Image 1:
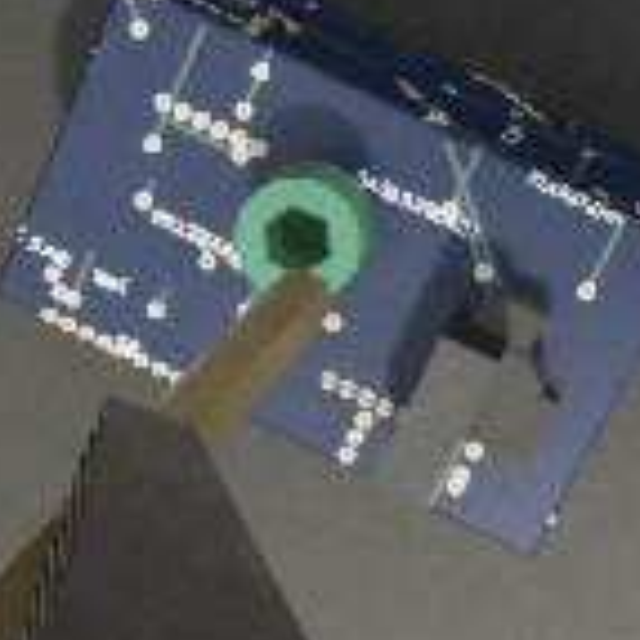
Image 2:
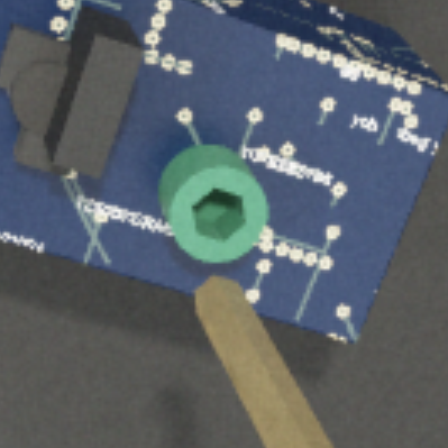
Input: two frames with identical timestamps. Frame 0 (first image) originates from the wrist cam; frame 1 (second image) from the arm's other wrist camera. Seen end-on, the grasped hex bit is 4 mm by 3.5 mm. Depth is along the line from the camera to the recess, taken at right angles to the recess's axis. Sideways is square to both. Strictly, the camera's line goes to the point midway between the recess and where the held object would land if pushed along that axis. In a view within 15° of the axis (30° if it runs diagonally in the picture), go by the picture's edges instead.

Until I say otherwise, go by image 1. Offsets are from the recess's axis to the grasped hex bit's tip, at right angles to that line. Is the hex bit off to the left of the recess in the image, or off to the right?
It's off to the right.
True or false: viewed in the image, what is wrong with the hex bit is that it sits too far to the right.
True
